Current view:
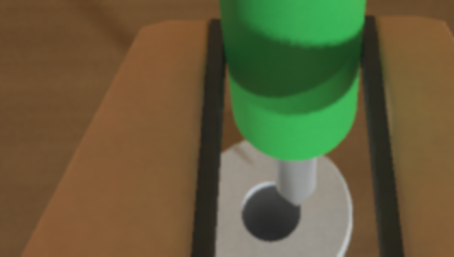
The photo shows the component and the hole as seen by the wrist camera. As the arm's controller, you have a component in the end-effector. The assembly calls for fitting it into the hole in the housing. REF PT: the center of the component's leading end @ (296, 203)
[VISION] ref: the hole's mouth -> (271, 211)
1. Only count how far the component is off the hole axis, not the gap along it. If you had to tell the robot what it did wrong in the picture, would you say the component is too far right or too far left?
I'd say it's too far right.

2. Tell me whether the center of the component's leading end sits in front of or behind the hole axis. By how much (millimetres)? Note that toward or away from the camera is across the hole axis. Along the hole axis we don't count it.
0.4 mm behind

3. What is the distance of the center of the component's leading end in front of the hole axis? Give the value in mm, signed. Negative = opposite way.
-0.4

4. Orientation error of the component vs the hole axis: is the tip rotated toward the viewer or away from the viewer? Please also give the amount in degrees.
0.0°

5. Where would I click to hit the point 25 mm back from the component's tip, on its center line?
(294, 124)

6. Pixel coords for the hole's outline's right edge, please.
(301, 209)

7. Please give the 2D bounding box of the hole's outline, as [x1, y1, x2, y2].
[241, 182, 301, 242]

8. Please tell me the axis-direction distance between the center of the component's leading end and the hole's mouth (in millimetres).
1.6

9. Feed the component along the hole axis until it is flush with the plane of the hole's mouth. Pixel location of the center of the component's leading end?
(296, 207)

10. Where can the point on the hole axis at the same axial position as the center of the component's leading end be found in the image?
(270, 207)

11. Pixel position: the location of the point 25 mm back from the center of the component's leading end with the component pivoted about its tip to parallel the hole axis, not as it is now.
(294, 124)
